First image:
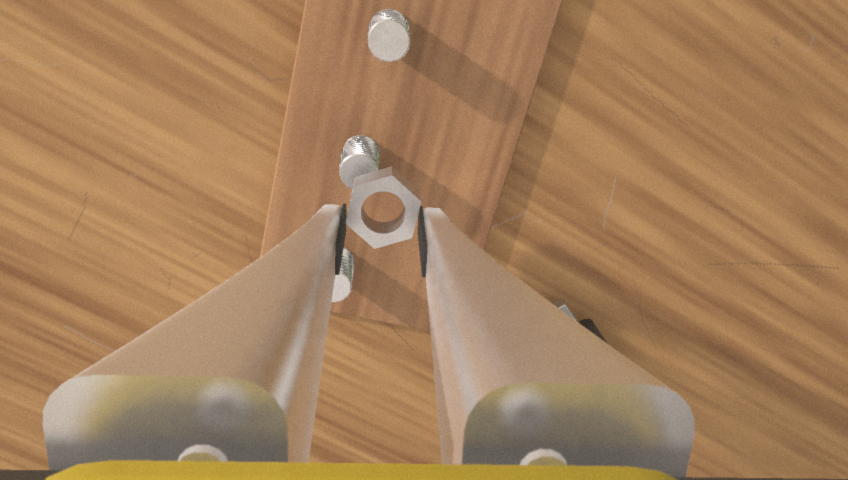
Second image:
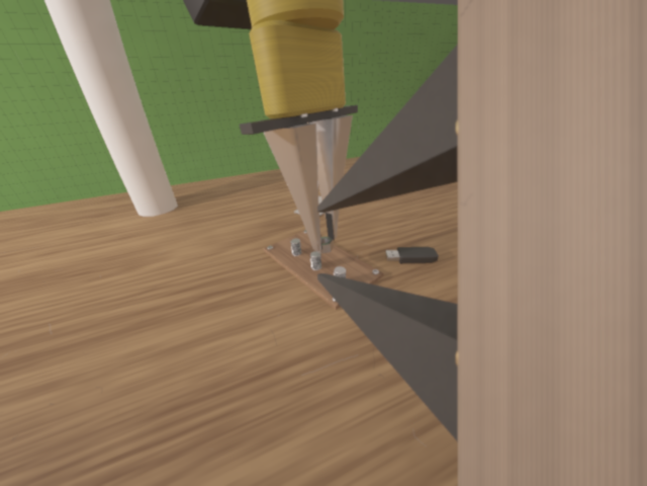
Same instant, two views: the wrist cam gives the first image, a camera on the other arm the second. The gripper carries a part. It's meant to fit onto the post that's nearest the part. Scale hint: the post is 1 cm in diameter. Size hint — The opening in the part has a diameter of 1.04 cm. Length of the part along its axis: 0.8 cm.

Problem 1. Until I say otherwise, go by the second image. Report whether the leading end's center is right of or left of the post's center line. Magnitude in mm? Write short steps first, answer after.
Leading end at (324, 248), post at (315, 254)
Gap along the axis ≈ 4.6 mm
Pushed straight on, it lands at (324, 252)
Its miss has a component of 8.9 px right
Scale that way ≈ 1.06 px/mm
Offset = 8.9 / 1.06 = 8.4 mm
Answer: right, 8.4 mm

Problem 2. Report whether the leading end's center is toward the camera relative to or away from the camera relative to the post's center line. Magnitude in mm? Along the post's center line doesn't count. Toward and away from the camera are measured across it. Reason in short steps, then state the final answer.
The second image: leading end at (324, 248), post at (315, 254)
The first image: leading end at (383, 201), post at (358, 172)
Let g be the gap along the axis, d the offset away from the second image's camera, and s the offset to the right in the second image
s ≈ 8.3 mm
In the second image it looks 4.3 mm out along the axis: 0.82 g + 0.57 d - 0.01 s = 4.3
In the first image it looks 6.3 mm out along the axis: 0.35 g - 0.68 d + 0.65 s = 6.3
Solving: g = 4.6 mm, d = 1.0 mm
Answer: away, 1.0 mm

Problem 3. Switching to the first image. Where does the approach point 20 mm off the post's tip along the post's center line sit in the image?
(355, 204)

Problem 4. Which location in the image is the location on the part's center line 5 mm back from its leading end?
(383, 208)

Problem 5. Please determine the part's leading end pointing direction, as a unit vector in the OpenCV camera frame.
[-0.04, -0.35, 0.94]

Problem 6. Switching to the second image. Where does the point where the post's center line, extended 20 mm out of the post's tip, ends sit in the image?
(314, 235)

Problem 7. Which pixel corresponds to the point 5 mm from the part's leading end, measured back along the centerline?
(323, 244)

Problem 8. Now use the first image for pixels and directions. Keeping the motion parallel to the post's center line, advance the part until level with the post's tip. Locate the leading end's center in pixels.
(383, 194)
